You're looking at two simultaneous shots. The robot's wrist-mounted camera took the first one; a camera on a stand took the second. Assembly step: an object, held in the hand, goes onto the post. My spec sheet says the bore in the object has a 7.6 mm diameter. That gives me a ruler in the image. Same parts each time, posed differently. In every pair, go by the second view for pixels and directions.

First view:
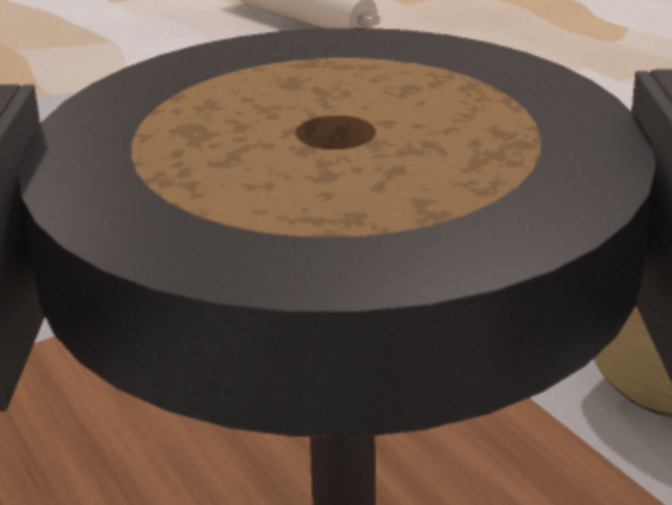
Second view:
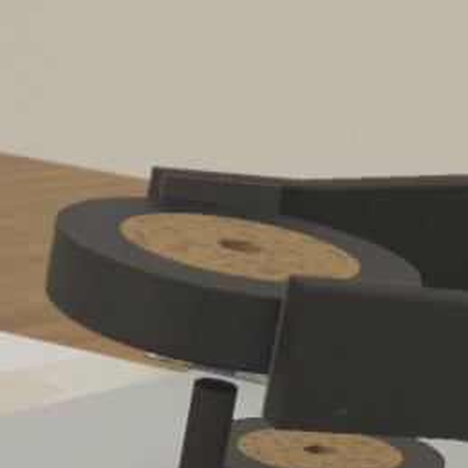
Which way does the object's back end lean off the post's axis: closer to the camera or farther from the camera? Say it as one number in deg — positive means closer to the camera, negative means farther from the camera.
0
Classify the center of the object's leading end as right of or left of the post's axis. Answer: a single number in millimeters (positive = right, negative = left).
0.0
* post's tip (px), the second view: (216, 385)
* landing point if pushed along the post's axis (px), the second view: (216, 385)

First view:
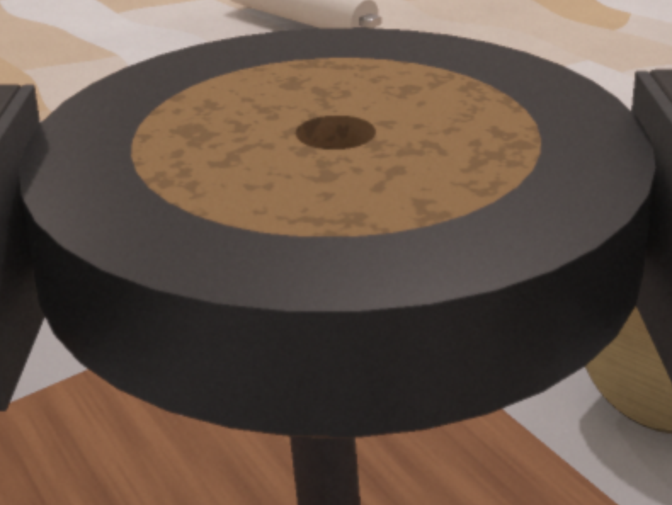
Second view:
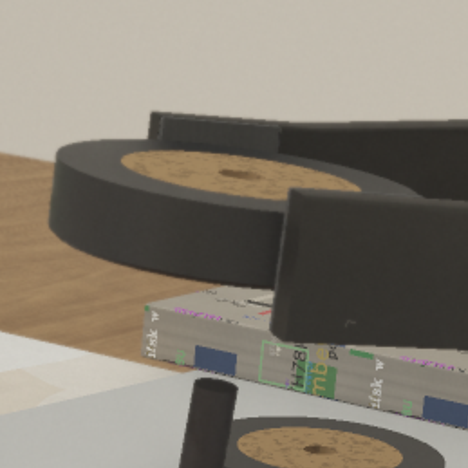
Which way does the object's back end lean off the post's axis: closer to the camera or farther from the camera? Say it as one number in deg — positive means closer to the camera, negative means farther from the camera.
-2
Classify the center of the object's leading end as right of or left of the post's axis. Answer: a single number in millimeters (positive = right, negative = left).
-1.3
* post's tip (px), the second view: (216, 385)
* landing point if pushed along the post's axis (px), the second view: (208, 378)

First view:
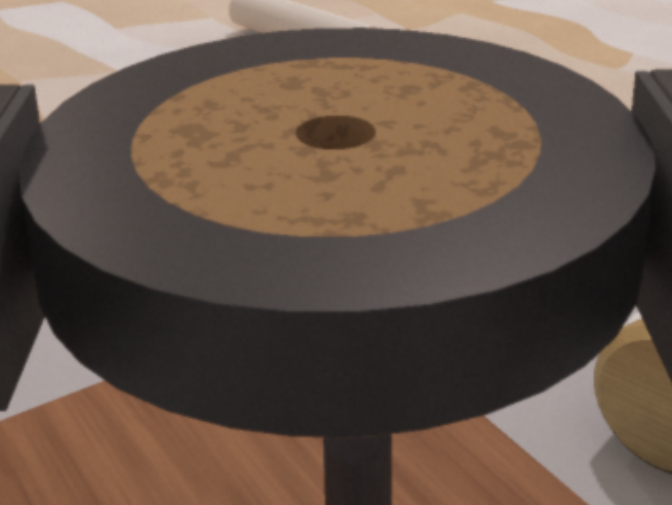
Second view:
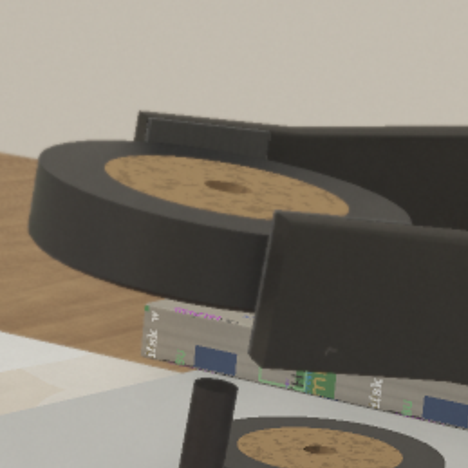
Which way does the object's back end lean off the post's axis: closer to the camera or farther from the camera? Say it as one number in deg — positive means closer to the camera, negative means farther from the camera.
0
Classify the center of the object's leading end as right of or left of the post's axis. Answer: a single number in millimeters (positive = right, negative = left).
-3.6
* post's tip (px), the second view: (216, 385)
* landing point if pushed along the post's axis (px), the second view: (192, 387)

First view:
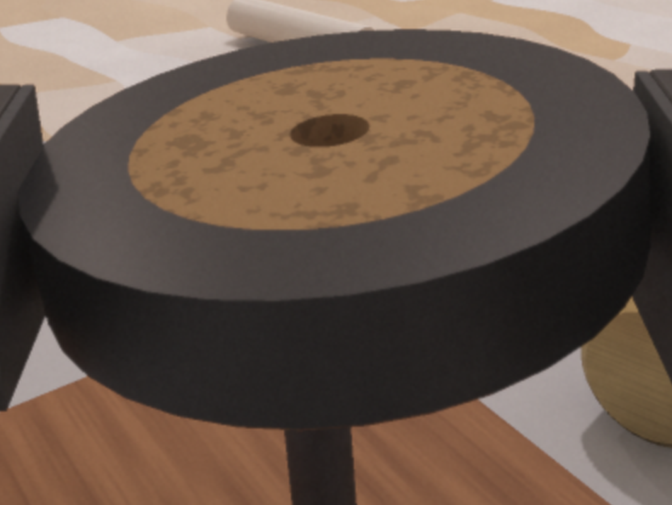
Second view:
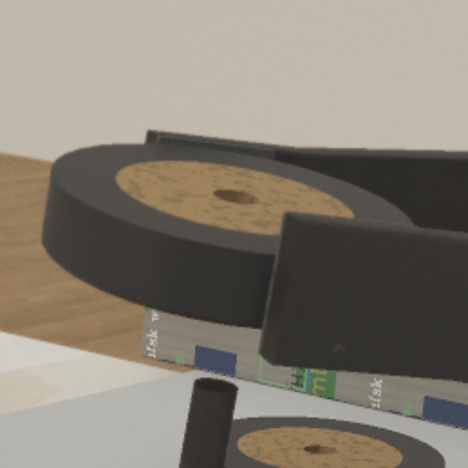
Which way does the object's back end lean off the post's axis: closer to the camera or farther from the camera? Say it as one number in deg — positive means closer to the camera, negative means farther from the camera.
+3
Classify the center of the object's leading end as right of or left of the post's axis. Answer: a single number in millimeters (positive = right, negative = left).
-2.1
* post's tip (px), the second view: (216, 385)
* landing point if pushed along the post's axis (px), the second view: (204, 376)

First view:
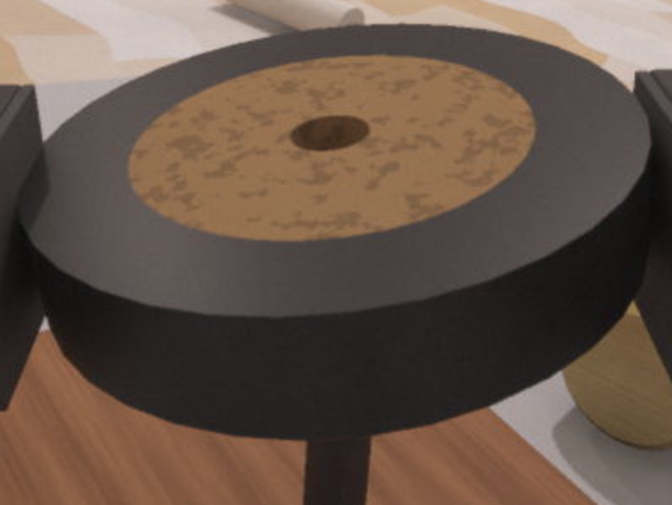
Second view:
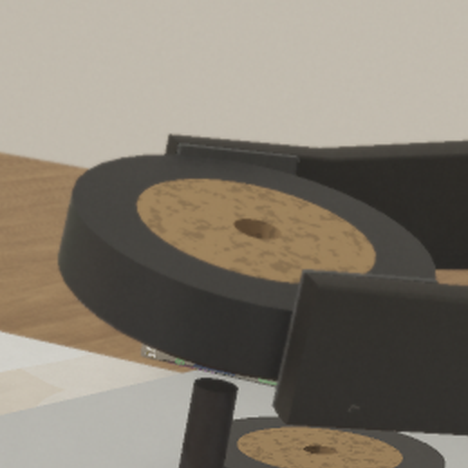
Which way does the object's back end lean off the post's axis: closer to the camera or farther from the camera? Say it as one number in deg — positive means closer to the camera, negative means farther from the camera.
+9
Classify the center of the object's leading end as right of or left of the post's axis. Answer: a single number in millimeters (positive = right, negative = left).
+1.2
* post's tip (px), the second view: (216, 385)
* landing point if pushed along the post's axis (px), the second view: (223, 387)

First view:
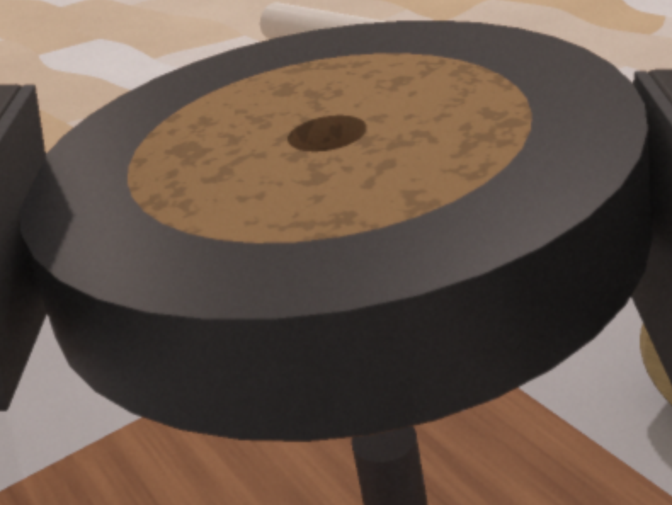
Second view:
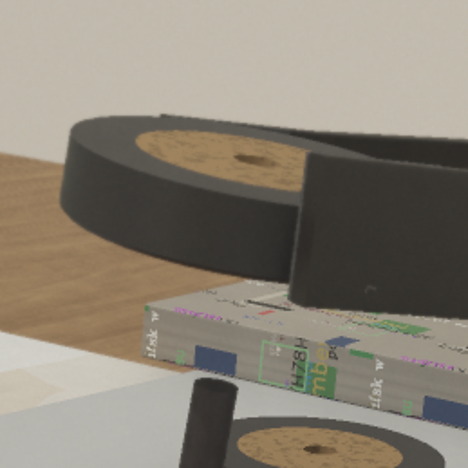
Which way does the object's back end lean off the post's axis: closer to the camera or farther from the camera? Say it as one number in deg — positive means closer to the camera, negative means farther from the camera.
0
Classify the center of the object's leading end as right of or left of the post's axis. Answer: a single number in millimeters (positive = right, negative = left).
+0.1
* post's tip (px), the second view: (216, 385)
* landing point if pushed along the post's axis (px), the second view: (216, 385)
